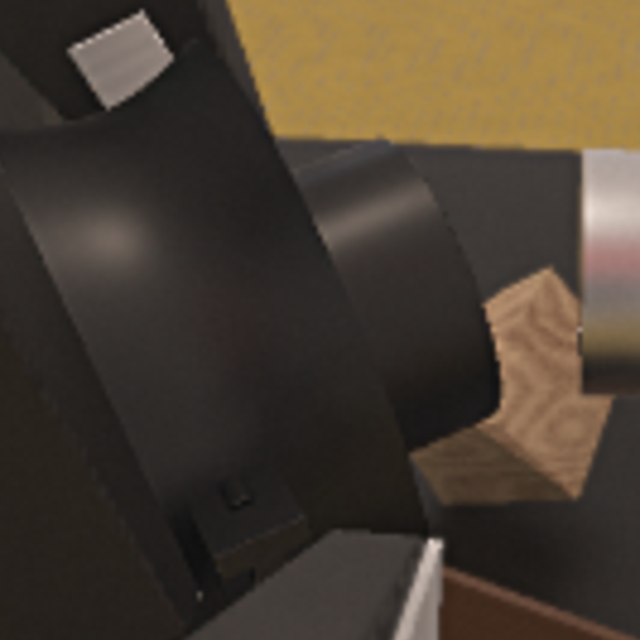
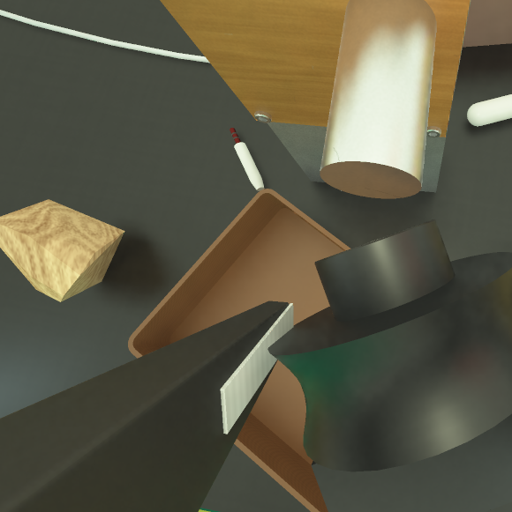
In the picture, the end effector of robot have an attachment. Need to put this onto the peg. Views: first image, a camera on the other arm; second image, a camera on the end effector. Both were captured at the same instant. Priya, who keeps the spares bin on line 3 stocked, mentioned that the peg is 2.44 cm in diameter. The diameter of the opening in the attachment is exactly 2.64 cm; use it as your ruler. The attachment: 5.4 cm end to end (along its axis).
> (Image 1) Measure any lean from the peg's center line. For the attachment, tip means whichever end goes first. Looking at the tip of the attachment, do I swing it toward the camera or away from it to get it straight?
Toward

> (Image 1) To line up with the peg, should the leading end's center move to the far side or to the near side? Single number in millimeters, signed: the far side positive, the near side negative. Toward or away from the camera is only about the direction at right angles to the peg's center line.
2.8

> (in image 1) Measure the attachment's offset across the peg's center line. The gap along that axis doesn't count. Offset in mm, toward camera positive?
2.8 mm

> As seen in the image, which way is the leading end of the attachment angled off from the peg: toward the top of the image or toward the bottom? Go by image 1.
top

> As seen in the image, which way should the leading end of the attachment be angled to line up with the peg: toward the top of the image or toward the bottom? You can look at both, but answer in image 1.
bottom
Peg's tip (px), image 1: (581, 272)
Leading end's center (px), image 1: (435, 277)
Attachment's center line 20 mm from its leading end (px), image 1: (239, 358)
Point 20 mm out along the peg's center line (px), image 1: (377, 270)
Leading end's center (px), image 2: (375, 240)
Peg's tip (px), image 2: (371, 182)
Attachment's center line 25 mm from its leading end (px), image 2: (412, 341)
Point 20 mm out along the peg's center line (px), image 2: (361, 264)
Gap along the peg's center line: 14.2 mm
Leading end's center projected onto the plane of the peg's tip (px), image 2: (382, 182)
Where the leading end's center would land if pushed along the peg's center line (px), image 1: (581, 278)

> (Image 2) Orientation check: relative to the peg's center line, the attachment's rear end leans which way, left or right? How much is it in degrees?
27° right

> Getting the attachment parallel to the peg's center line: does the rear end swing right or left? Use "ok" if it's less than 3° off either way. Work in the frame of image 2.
Left
